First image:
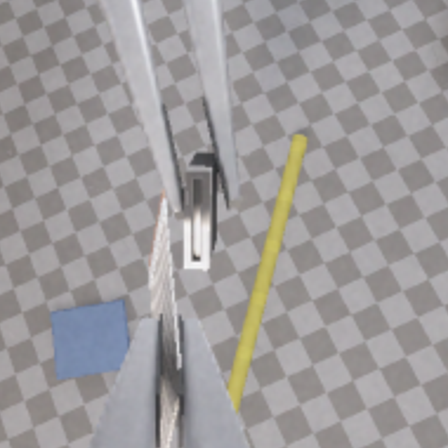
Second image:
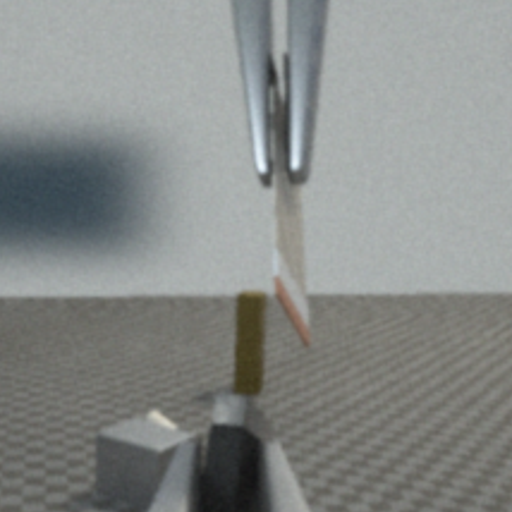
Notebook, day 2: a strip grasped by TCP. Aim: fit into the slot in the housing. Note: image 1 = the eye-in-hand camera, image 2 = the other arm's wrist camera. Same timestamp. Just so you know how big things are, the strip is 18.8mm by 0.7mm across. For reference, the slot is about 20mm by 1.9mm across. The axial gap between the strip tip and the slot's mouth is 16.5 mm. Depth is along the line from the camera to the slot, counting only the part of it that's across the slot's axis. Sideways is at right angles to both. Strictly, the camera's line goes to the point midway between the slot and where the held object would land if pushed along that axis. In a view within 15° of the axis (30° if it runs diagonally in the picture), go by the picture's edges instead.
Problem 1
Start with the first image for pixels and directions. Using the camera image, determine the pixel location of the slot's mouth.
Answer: (196, 220)

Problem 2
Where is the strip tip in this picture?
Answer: (156, 227)

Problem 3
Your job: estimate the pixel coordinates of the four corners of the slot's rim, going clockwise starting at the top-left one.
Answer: (193, 179), (201, 179), (200, 260), (192, 260)

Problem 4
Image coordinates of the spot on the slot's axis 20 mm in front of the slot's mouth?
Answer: (186, 245)

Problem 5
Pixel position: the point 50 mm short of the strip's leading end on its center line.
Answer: (167, 386)

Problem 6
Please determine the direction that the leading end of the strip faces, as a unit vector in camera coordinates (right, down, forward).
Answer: [-0.01, -0.41, 0.91]

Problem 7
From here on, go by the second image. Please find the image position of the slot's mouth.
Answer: (246, 410)

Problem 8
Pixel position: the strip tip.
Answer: (293, 322)

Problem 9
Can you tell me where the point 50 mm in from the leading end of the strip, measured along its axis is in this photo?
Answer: (285, 135)

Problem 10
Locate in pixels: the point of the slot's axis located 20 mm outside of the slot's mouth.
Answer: (260, 306)

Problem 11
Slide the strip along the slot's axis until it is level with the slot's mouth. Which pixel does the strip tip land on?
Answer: (282, 411)

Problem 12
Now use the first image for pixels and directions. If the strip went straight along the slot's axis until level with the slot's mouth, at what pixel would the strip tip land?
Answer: (167, 208)

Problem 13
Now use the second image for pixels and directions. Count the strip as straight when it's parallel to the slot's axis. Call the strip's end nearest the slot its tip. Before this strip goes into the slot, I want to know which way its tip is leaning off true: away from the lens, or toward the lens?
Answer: Toward the lens

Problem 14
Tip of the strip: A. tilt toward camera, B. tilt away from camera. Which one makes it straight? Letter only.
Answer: B

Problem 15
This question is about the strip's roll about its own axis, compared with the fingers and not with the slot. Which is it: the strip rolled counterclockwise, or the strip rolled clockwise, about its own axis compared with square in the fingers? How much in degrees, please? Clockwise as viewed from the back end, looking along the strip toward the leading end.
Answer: clockwise, 9°

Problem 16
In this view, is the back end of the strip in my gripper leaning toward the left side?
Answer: Yes

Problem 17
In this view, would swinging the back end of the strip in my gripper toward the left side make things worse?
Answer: Yes

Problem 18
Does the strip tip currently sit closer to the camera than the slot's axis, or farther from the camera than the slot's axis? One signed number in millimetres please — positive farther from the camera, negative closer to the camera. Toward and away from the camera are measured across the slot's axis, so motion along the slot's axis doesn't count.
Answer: -4

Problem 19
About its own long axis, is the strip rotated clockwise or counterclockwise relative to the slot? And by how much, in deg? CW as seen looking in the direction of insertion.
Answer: clockwise, 10°
